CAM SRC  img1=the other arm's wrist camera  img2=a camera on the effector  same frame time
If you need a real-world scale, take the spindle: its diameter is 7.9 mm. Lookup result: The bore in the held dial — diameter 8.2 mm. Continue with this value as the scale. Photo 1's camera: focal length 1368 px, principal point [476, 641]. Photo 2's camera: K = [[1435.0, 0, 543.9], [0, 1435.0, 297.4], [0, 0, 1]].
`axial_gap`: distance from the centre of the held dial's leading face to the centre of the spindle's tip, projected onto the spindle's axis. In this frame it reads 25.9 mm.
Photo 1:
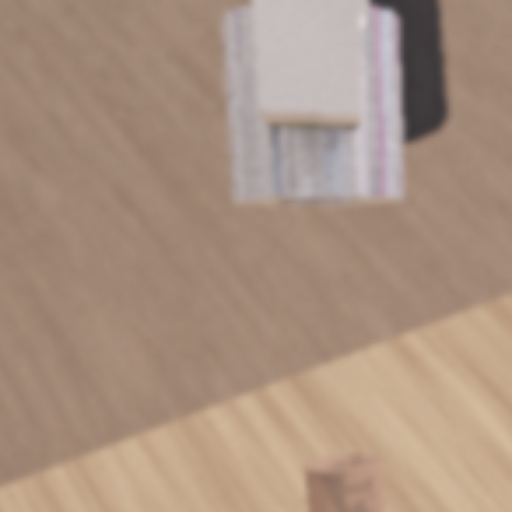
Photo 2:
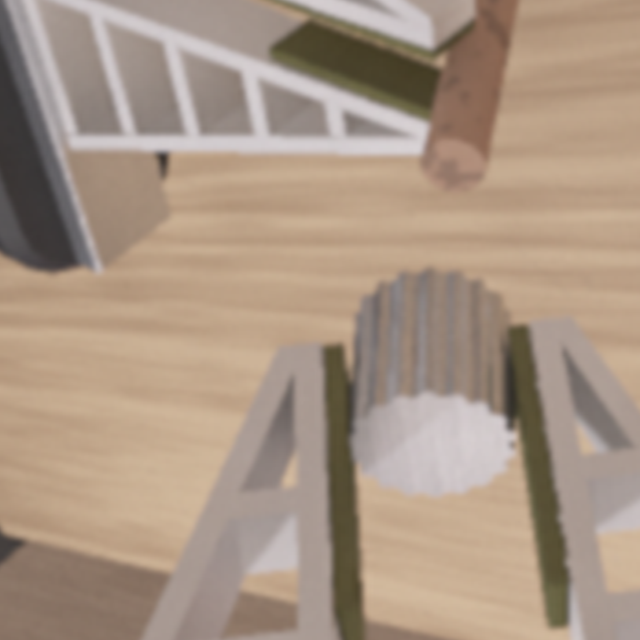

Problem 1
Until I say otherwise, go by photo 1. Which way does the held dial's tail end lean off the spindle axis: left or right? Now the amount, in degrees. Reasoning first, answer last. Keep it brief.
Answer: Leading end at [318, 200]
10 mm back along its center line: [313, 90]
If it were straight, that would be at [308, 90]
The difference has a component of 5.5 px right
At about 10.56 px/mm, that's 5.5 / 10.56 = 0.5 mm
Its tail end leans asin(0.5 / 10) = 3° that way, so its leading end points left
Final answer: right, 3 deg
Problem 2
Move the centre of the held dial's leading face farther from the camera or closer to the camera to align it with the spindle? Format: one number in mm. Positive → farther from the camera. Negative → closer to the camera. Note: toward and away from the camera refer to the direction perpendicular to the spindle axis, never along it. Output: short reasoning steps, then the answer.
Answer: Photo 1: leading end at [318, 200], spindle at [341, 463]
Photo 2: leading end at [433, 322], spindle at [453, 166]
Let g be the gap along the axis, d the offset away from photo 1's camera, and s the offset to the right in photo 1
s ≈ 0.3 mm
In photo 1 it looks 25.4 mm out along the axis: 0.97 g + 0.25 d = 25.4
In photo 2 it looks 1.5 mm across the axis (right is positive): 0.97 d + 0.24 s = 1.5
Solving: g = 25.8 mm, d = 1.5 mm
Final answer: -1.5
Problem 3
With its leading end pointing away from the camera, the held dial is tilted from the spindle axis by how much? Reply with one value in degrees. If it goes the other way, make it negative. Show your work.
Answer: If it were straight, the held dial would be seen about 86° from end-on
It's seen about 93° from end-on
Its tail end leans 93 - 86 = 7° farther from the camera, so its leading end points closer to the camera
Final answer: -7
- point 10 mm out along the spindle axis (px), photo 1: [332, 366]
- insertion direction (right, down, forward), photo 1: [0.06, 0.92, 0.38]
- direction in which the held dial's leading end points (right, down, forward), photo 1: [0.02, 0.97, 0.25]
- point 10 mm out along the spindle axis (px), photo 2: [440, 221]
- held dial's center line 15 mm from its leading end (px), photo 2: [432, 435]
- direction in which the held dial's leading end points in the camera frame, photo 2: [-0.04, -0.72, 0.69]
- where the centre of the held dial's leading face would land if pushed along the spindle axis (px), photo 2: [466, 168]
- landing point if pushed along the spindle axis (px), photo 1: [344, 459]
